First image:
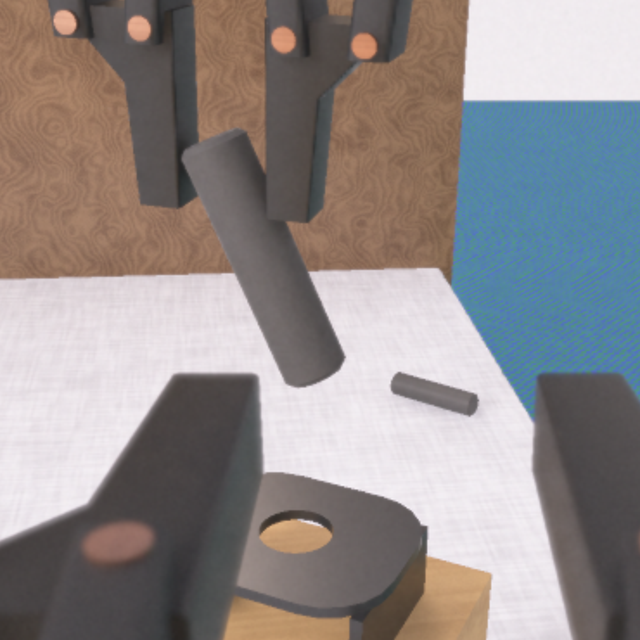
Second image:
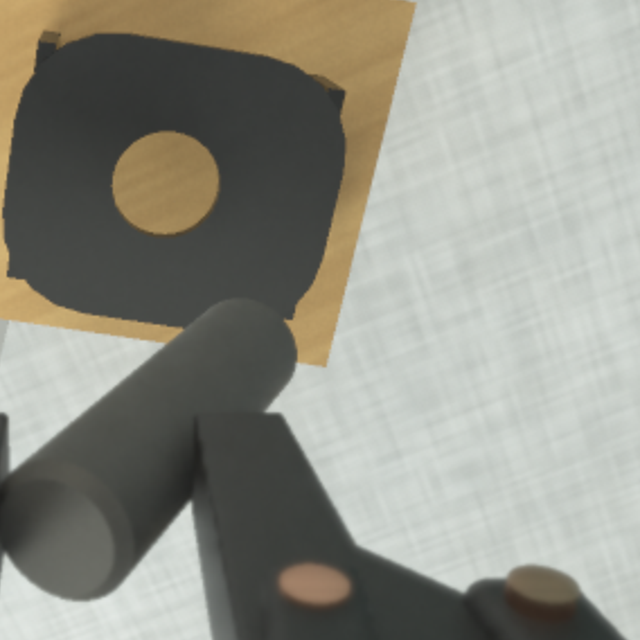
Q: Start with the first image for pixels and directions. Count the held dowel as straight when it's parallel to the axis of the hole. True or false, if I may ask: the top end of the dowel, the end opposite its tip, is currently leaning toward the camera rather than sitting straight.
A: False

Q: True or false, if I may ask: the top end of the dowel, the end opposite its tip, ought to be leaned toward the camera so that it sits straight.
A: True

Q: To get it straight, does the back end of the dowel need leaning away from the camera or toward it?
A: Toward the camera

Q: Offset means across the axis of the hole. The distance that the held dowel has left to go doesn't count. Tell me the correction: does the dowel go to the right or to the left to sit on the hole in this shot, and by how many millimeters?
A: To the left, 4.5 millimeters

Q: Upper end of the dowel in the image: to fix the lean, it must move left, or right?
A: right

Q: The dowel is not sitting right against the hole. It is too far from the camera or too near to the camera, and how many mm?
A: Too near to the camera, by 12.5 mm.

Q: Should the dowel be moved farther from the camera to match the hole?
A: Yes

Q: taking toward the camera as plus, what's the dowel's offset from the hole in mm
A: +12.5 mm
